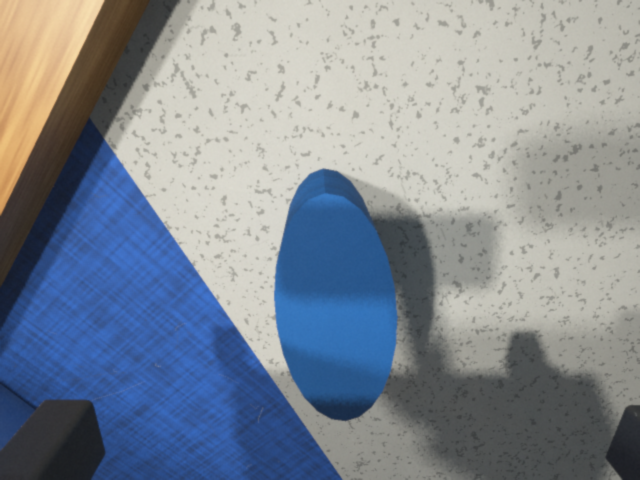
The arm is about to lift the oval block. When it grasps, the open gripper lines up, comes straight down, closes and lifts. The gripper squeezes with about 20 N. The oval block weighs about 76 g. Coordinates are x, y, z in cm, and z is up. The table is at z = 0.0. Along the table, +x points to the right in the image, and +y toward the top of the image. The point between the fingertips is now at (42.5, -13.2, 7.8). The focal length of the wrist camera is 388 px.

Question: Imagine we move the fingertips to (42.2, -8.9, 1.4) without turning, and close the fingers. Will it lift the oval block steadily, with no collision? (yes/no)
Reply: no
